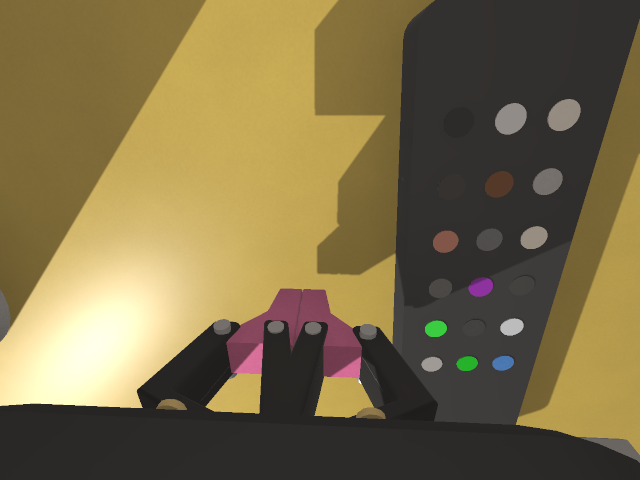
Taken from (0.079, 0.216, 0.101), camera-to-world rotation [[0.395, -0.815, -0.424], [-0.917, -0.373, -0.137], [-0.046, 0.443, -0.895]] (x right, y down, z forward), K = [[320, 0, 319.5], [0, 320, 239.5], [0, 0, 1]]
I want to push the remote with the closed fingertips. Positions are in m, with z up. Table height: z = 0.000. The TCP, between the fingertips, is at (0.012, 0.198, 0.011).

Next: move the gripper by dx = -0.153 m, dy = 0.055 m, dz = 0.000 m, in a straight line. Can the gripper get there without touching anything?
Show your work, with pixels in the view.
Path of the gripper's tip: (303, 302) to (98, 477)
Height above the table: 0.011 m to 0.011 m
Nothing is in the way.
Answer: Yes.

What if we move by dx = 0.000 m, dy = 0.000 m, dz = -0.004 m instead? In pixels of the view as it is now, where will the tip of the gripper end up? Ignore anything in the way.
(304, 295)

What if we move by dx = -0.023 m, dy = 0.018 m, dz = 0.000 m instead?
(236, 331)

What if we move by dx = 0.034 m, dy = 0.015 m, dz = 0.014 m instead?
(293, 219)
